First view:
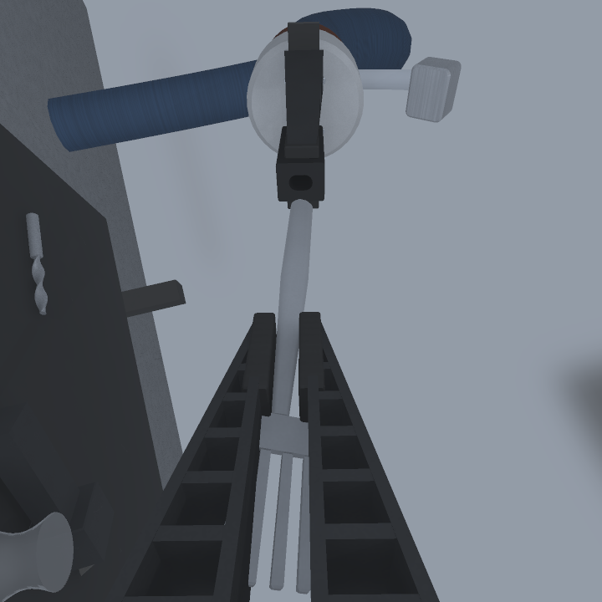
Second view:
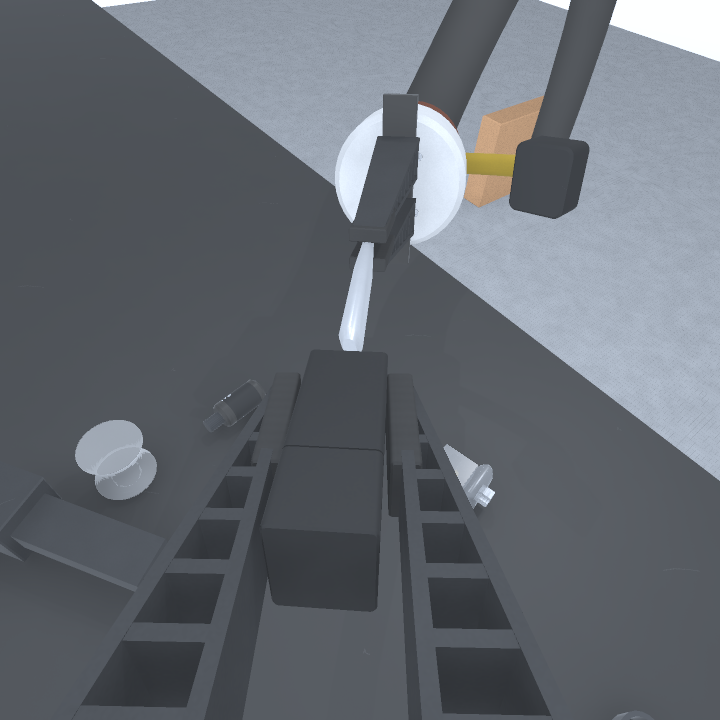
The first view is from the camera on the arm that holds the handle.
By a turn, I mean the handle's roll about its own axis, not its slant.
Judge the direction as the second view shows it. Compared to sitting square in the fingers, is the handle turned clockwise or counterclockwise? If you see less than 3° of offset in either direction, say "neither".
counterclockwise

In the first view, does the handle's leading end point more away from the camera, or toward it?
away
